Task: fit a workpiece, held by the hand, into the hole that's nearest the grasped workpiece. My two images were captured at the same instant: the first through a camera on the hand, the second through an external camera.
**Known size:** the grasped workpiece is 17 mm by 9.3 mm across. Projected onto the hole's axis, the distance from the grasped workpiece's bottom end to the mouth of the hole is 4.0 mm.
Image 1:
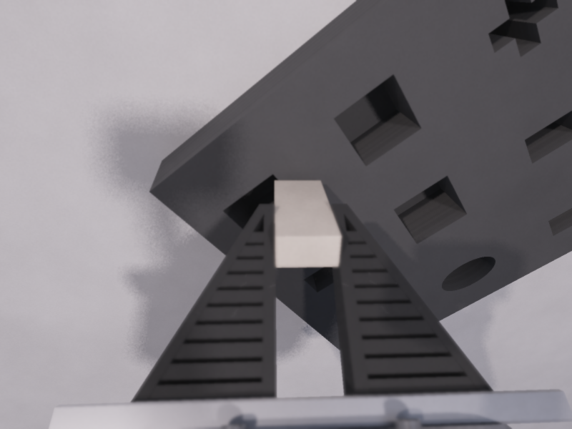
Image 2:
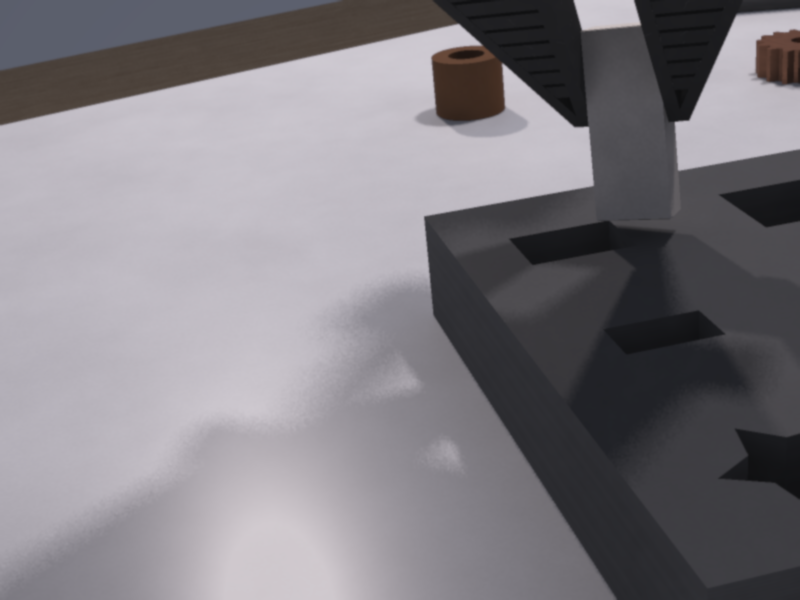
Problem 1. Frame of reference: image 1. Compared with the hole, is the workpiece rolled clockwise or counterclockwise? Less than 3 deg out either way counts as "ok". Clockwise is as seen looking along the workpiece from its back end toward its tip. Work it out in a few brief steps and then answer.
Across its tip, its midline runs from (274, 192) to (319, 191)
Matched to the hole, that would run from (279, 204) to (315, 178)
So it's rolled about 38° clockwise
Answer: clockwise
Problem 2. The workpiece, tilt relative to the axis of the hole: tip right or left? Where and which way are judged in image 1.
right
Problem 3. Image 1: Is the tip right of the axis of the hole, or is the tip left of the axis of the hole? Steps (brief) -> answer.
Tip at (297, 192), hole at (261, 207)
Gap along the axis ≈ 4.0 mm
Pushed straight in, it lands at (295, 186)
Its miss has a component of 37.7 px right
Scale that way ≈ 2.57 px/mm
Offset = 37.7 / 2.57 = 14.7 mm
Answer: right
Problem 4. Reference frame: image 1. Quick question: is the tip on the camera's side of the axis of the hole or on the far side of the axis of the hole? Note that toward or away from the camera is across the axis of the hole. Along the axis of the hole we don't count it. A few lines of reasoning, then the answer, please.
Image 1: tip at (297, 192), hole at (261, 207)
Image 2: tip at (638, 215), hole at (572, 242)
Let g be the gap along the axis, d the offset away from image 1's camera, and s the offset to the right in image 1
s ≈ 14.7 mm
In image 1 it looks -4.0 mm out along the axis: 0.54 g + 0.84 d - 0.08 s = -4.0
In image 2 it looks 5.2 mm out along the axis: 0.92 g - 0.38 d - 0.05 s = 5.2
Solving: g = 4.0 mm, d = -5.9 mm
Answer: camera's side
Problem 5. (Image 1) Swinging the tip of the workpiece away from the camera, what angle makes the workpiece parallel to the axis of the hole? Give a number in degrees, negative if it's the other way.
-9
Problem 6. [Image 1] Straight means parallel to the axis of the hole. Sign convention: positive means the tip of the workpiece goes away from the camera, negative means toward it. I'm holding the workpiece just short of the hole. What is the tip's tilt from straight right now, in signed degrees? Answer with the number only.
9
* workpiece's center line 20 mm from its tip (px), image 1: (301, 215)
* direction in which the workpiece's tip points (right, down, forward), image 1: [-0.04, -0.42, 0.91]
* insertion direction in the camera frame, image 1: [-0.13, -0.54, 0.83]
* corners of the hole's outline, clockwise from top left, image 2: (508, 238), (609, 220), (638, 245), (532, 265)
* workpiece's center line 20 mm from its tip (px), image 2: (632, 128)
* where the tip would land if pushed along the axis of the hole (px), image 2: (639, 232)
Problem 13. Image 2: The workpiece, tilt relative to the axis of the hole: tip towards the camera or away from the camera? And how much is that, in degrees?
9 deg towards
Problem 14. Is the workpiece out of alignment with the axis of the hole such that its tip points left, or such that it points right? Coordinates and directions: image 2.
right
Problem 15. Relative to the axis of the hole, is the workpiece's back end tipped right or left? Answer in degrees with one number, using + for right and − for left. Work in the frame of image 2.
-3
